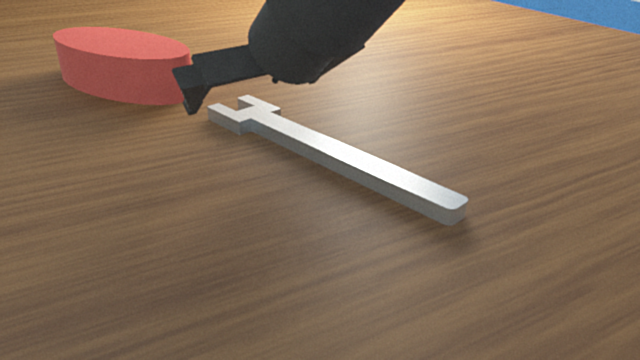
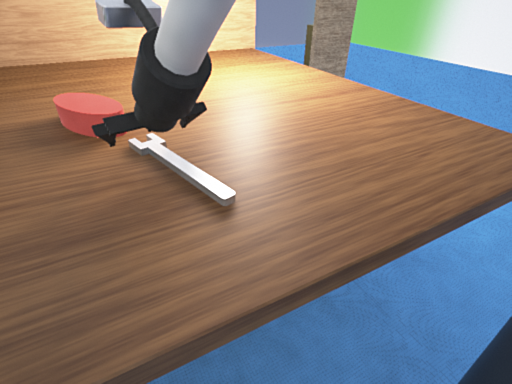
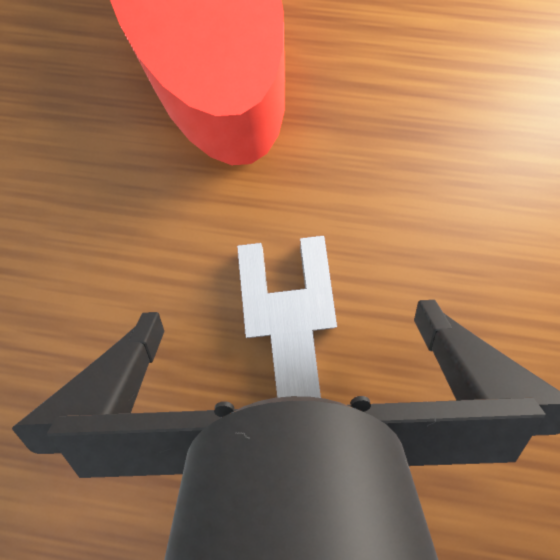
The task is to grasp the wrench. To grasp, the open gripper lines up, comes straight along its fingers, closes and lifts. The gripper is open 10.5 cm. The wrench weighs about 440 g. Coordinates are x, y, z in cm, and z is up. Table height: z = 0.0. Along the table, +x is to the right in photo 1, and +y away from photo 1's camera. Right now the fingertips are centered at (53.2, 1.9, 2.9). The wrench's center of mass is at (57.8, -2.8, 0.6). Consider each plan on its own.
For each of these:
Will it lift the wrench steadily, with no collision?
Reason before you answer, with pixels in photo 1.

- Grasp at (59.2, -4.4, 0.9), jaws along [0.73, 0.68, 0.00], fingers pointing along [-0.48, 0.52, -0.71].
Open fingertips: (272, 174) and (380, 130)
Their height above the table: 0.9 cm
Way in: clear.
The fingers overlap it by 0.8 cm from their tips.
Width at the pads: 1.9 cm
Once gripped, the pads press on it head-on.
Weight: about 440 g
Center of mass: (312, 145)
The pads can hold that.
Answer: Yes

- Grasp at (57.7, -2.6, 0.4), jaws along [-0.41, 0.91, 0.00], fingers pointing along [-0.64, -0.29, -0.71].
Open fingertips: (285, 120) and (343, 177)
Their height above the table: 0.4 cm
Way in: a finger hits the wrench at (363, 164).
Answer: No

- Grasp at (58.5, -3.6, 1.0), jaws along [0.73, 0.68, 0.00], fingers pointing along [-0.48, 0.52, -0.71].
Open fingertips: (263, 166) and (371, 125)
Their height above the table: 1.0 cm
Way in: clear.
The fingers overlap it by 0.6 cm from their tips.
Width at the pads: 1.8 cm
Once gripped, the pads press on it head-on.
Weight: about 440 g
Center of mass: (312, 145)
The pads can hold that.
Answer: Yes

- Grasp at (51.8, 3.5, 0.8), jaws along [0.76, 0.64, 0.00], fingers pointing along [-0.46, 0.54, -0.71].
Open fingertips: (183, 124) and (291, 95)
Their height above the table: 0.8 cm
Way in: clear.
The fingers overlap it by 0.8 cm from their tips.
Width at the pads: 4.2 cm
Once gripped, the pads press on it head-on.
Weight: about 440 g
Center of mass: (312, 145)
That's more twist than the pads can resist.
Answer: No

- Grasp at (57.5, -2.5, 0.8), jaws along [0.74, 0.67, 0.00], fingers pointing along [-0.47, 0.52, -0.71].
Open fingertips: (249, 161) and (357, 122)
Their height above the table: 0.8 cm
Way in: clear.
The fingers overlap it by 0.9 cm from their tips.
Width at the pads: 1.9 cm
Once gripped, the pads press on it head-on.
Weight: about 440 g
Center of mass: (312, 145)
The pads can hold that.
Answer: Yes

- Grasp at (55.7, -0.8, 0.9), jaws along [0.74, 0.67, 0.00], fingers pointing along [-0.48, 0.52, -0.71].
Open fingertips: (226, 149) and (334, 112)
Their height above the table: 0.9 cm
Way in: clear.
The fingers overlap it by 0.7 cm from their tips.
Width at the pads: 1.9 cm
Once gripped, the pads press on it head-on.
Weight: about 440 g
Center of mass: (312, 145)
The pads can hold that.
Answer: Yes
